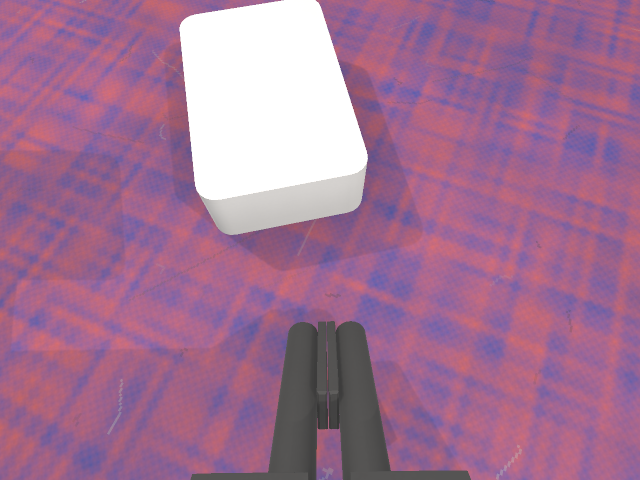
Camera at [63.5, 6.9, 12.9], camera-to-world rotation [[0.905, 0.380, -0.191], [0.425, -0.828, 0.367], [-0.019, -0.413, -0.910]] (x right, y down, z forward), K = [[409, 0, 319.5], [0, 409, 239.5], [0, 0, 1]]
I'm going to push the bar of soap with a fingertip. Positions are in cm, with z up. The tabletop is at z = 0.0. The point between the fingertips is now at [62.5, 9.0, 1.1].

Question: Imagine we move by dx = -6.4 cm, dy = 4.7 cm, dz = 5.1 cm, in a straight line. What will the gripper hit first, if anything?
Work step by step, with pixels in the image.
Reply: Path of the gripper's tip: [326, 336] to [168, 8]
Height above the table: 1.1 cm to 6.2 cm
Nothing is in the way.
Answer: Nothing
